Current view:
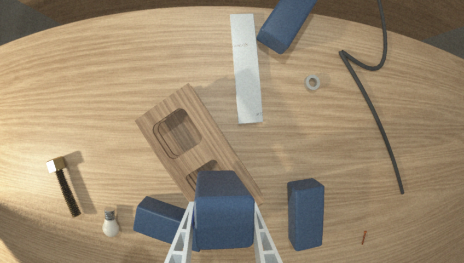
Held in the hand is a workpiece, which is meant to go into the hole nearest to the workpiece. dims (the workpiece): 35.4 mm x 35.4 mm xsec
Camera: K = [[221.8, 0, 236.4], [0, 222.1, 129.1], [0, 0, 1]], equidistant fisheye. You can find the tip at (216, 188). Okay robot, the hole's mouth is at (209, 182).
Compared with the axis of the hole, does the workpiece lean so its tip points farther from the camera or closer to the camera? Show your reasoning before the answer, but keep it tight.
If it were straight, the workpiece would be seen about 19° from end-on
It's seen about 16° from end-on
Its rear end leans 19 - 16 = 3° closer to the camera, so its tip points farther from the camera
So: farther

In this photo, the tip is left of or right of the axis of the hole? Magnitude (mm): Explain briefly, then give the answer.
Tip at (216, 188), hole at (209, 182)
Gap along the axis ≈ 13.4 mm
Pushed straight in, it lands at (217, 184)
Its miss has a component of 7.7 px right
Scale that way ≈ 1.02 px/mm
Offset = 7.7 / 1.02 = 7.5 mm
So: right, 7.5 mm

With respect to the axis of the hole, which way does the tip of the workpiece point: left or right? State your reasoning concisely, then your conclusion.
Tip at (216, 188)
50 mm back along its center line: (221, 207)
If it were straight, that would be at (215, 211)
The difference has a component of 5.3 px right
At about 1.41 px/mm, that's 5.3 / 1.41 = 3.8 mm
Its rear end leans asin(3.8 / 50) = 4° that way, so its tip points left
So: left

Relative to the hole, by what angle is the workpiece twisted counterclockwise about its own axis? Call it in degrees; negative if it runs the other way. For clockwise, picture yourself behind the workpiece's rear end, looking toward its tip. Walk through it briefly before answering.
Across its tip, its midline runs from (199, 189) to (234, 188)
Matched to the hole, that would run from (202, 198) to (231, 179)
So it's rolled about 33° clockwise
So: -33

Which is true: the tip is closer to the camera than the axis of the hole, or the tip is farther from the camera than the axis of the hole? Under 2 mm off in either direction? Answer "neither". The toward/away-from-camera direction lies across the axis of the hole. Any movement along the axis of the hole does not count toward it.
neither
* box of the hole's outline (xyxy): [184, 158, 234, 205]
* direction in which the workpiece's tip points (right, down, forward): [-0.15, -0.01, 0.99]
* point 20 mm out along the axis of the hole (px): (208, 189)
